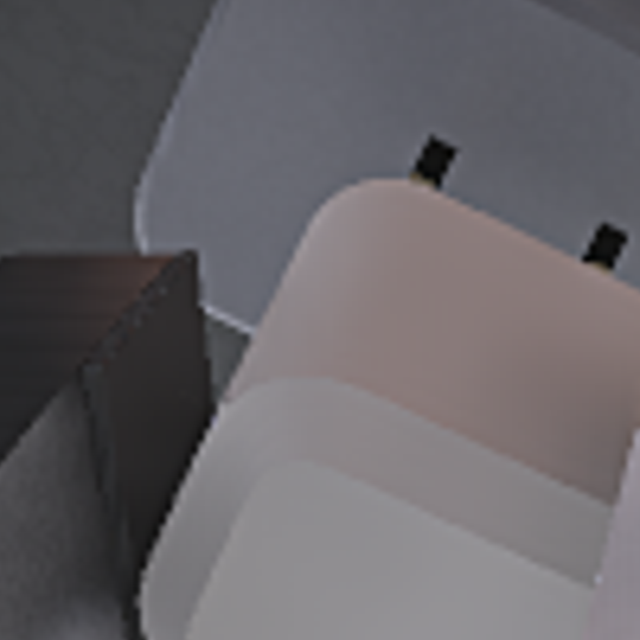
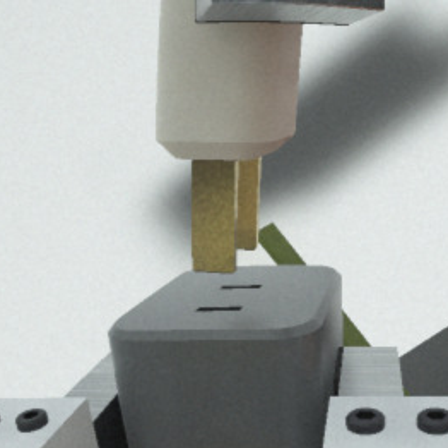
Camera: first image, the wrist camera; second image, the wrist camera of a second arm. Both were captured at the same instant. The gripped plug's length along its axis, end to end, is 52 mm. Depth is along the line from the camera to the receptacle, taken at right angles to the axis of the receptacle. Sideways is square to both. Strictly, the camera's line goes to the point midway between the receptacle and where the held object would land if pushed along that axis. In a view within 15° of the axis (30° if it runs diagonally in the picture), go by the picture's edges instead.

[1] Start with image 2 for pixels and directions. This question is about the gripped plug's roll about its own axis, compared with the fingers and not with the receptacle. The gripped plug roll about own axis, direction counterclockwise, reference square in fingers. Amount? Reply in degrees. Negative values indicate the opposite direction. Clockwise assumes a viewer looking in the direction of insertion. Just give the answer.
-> -29

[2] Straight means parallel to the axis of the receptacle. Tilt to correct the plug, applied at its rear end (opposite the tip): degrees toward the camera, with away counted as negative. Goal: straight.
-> -6°

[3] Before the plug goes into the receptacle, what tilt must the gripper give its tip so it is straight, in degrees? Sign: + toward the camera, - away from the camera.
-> +6°

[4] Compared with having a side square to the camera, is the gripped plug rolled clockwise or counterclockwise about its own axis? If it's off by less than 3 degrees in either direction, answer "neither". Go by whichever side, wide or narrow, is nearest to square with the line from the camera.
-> Clockwise

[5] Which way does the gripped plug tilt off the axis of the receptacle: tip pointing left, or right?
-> Left

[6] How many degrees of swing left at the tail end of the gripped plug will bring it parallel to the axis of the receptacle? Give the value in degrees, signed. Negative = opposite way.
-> 4
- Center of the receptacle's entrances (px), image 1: x=507, y=228
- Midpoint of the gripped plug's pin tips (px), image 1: x=491, y=261
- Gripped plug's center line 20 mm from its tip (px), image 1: x=466, y=373
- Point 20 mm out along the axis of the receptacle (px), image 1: x=450, y=345
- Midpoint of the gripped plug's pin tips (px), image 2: x=227, y=259
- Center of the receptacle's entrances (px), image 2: x=230, y=297
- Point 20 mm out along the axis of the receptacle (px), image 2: x=222, y=168
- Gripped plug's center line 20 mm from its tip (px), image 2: x=229, y=129
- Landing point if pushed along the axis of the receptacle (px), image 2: x=229, y=297
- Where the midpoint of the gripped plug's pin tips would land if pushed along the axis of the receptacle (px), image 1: x=507, y=230

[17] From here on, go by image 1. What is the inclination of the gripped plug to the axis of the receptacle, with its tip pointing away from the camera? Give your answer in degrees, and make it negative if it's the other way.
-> 5

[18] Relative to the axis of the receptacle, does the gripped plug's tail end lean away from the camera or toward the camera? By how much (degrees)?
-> 5 degrees toward
